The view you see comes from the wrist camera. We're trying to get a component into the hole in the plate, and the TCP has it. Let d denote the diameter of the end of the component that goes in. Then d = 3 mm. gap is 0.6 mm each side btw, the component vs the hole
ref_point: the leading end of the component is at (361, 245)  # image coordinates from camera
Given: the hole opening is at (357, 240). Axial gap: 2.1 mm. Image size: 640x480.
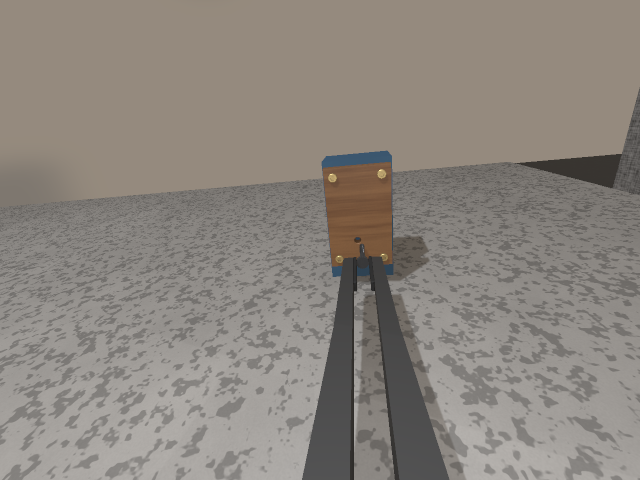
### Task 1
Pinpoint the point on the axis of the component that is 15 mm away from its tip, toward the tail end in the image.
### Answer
(362, 255)
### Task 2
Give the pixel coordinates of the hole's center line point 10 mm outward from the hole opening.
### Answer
(357, 246)
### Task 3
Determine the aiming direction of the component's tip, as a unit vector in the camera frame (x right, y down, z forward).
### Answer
[0.11, -0.38, 0.92]
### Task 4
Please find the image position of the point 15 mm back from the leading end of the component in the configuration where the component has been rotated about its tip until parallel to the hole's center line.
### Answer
(362, 255)
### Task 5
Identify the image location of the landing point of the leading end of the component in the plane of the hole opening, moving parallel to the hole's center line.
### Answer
(361, 244)
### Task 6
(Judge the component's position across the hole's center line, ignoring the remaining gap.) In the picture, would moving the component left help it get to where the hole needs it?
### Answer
Yes
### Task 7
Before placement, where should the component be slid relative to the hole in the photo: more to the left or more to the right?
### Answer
It should be slid more to the left.
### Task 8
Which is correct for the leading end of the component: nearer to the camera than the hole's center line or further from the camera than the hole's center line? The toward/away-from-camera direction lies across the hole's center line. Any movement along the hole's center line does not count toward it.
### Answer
further
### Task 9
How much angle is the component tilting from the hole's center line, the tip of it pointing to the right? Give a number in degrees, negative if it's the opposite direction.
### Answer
0
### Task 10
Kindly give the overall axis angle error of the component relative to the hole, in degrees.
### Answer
0
